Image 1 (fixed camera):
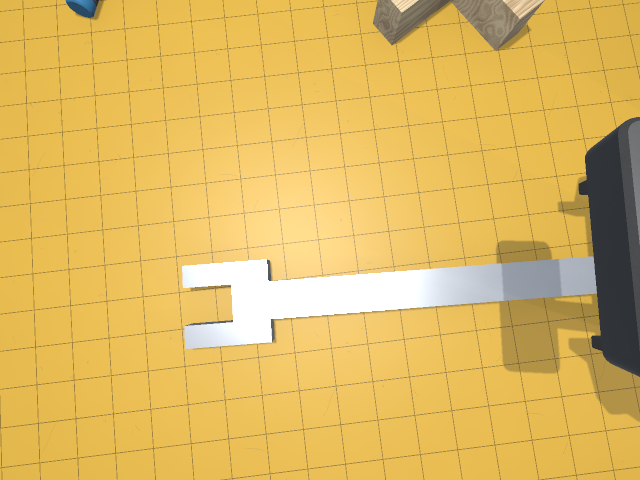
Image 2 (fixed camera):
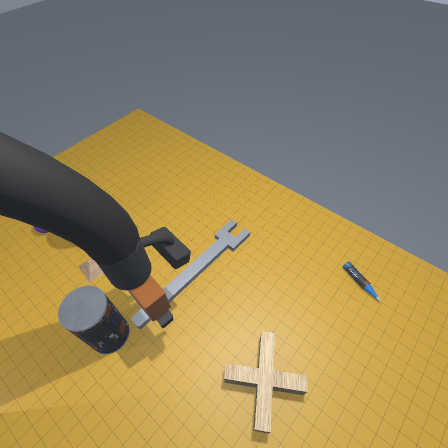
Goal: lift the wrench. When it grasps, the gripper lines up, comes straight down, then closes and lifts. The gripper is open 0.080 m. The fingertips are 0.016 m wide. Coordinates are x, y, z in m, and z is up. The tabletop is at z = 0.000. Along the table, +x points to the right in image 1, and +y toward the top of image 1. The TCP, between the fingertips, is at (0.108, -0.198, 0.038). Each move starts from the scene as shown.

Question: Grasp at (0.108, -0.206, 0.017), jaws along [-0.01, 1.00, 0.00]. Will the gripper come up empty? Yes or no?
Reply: Yes

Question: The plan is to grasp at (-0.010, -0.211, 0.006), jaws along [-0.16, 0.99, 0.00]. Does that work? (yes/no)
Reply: yes

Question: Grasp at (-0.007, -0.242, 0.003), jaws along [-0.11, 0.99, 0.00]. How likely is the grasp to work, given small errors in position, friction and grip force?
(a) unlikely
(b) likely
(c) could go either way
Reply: c

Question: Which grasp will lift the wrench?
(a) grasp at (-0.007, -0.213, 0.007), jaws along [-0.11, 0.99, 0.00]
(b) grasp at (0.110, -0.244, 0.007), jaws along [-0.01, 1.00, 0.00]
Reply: (a)

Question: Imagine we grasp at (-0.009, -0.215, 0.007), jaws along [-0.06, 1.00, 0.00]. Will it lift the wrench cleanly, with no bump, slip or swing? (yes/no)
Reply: yes

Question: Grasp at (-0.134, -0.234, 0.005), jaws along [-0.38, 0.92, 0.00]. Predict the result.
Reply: It swings in the fingers, since they grip too far from its center of mass.

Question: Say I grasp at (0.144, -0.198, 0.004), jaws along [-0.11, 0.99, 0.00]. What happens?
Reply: The body of the gripper hits the can on the way in.

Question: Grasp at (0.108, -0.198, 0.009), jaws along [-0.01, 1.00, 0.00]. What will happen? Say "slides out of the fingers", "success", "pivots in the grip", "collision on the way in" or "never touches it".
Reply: pivots in the grip

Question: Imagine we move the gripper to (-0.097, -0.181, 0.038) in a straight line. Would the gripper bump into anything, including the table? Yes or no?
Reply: No

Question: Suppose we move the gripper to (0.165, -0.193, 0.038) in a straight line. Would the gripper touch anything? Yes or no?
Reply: Yes

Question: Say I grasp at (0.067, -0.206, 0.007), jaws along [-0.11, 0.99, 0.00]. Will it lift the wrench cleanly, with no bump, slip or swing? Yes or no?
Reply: No
